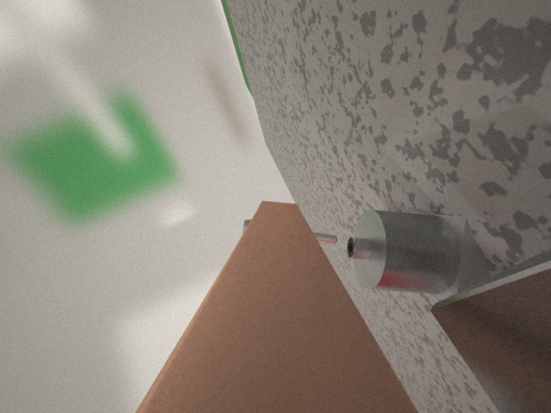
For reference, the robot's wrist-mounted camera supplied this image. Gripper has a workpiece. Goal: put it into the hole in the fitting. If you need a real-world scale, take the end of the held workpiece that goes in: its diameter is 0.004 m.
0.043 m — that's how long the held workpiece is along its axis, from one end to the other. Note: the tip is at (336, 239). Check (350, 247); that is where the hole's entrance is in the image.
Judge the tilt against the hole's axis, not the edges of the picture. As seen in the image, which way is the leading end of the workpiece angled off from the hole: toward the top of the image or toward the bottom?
bottom

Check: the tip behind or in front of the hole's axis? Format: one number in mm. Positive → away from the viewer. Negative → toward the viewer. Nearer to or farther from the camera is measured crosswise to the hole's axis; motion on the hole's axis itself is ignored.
-1.9

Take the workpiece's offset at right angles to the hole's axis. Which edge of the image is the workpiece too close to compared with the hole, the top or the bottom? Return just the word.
top

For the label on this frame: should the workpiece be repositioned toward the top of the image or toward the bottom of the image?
Bottom

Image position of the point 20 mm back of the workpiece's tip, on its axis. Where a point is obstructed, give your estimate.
(293, 233)

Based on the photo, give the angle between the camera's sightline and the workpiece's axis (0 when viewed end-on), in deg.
75

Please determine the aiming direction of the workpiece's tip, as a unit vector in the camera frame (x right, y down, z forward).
[0.99, 0.14, 0.00]

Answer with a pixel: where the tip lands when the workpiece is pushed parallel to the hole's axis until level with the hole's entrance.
(352, 241)

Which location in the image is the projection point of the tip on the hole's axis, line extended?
(334, 246)
